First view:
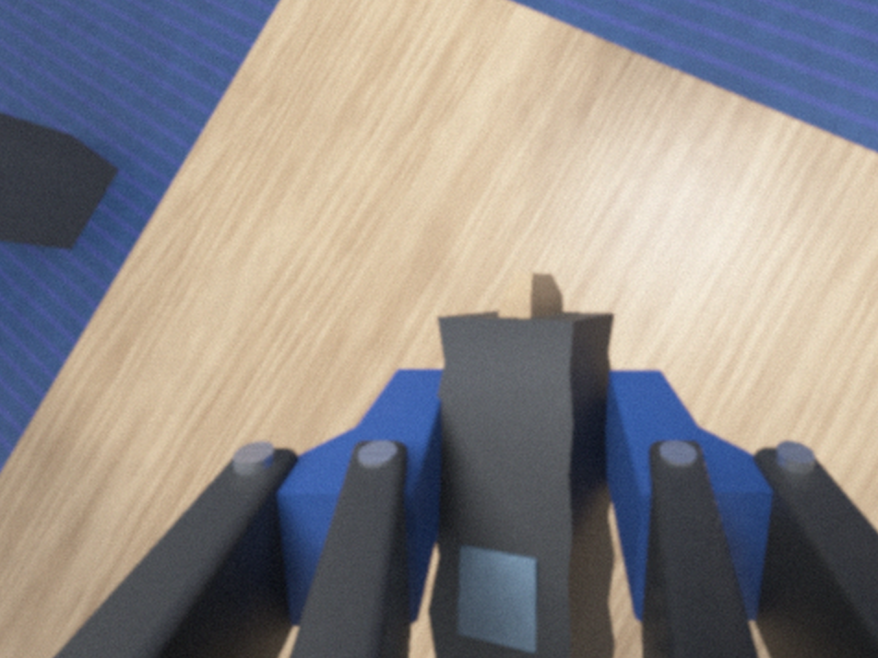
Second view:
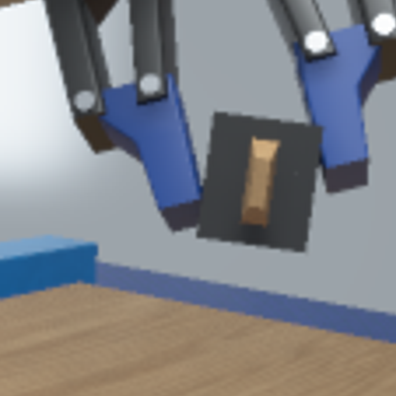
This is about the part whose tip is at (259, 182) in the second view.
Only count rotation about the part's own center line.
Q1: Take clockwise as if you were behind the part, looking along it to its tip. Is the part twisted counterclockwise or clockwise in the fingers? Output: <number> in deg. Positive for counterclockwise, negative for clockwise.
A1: 22

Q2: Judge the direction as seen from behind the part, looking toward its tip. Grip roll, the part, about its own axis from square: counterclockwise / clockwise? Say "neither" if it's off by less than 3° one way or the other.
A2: counterclockwise

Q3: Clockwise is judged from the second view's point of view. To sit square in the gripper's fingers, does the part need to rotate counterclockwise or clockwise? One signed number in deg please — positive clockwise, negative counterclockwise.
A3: -22
